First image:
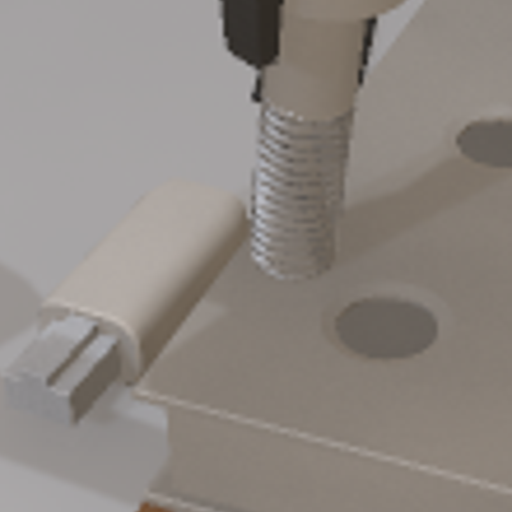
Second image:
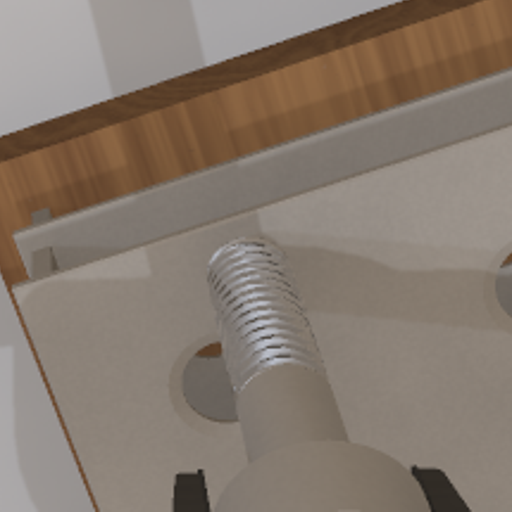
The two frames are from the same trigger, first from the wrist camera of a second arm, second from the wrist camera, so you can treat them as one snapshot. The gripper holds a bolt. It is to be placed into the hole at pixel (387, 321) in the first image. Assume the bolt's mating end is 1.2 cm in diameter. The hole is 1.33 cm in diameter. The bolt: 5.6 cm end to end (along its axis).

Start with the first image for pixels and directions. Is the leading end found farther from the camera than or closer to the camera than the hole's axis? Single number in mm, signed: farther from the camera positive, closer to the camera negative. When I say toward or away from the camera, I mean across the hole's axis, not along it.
13.8
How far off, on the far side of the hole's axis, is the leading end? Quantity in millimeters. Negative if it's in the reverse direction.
13.8
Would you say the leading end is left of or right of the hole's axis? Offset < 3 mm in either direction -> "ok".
left
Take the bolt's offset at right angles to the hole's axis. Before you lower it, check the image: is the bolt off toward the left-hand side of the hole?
Yes
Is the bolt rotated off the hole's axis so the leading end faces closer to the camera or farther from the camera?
farther
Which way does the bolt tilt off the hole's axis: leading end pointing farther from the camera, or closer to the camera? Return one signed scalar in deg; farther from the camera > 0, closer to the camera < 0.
6
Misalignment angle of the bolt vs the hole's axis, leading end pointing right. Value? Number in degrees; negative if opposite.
-6
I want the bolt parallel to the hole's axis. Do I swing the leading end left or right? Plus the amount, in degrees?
right, 6°
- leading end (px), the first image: [291, 252]
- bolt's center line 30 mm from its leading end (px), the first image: [311, 69]
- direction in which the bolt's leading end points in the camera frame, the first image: [-0.13, 0.66, 0.74]
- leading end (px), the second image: [247, 270]
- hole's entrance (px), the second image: [228, 385]
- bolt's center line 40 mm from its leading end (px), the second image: [308, 487]
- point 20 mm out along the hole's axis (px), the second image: [254, 472]
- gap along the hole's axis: 0.9 mm
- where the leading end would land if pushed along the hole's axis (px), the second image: [246, 267]
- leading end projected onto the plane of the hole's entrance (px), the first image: [291, 258]
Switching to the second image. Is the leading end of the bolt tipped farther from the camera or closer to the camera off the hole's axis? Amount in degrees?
closer, 8°
